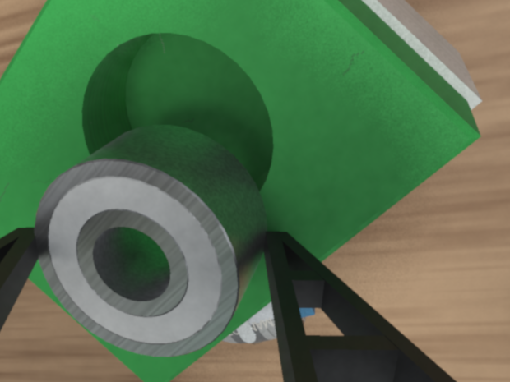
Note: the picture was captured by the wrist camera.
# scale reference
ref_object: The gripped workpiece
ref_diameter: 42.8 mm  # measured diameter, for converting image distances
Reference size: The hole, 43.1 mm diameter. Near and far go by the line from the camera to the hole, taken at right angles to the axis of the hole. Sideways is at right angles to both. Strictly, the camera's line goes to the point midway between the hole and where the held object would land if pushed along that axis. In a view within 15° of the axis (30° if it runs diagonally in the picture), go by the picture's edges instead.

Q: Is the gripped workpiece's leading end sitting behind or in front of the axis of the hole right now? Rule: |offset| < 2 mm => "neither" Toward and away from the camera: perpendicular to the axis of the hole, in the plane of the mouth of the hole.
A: behind
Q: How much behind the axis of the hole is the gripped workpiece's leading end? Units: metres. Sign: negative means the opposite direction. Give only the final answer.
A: 0.0143
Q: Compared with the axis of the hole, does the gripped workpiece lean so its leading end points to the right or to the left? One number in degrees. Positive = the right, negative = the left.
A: 1
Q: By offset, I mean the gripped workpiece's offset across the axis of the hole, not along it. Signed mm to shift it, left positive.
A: 12.1 mm
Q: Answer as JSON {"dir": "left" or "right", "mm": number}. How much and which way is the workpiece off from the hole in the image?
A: {"dir": "right", "mm": 12.1}
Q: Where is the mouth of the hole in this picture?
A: (173,136)
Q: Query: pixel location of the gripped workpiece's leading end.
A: (174,216)
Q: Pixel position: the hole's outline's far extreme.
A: (118,196)
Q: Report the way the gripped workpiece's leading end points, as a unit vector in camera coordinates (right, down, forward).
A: [0.30, -0.35, 0.89]
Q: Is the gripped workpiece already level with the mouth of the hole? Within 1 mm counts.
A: yes
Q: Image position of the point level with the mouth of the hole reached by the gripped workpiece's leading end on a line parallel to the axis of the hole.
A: (175,215)
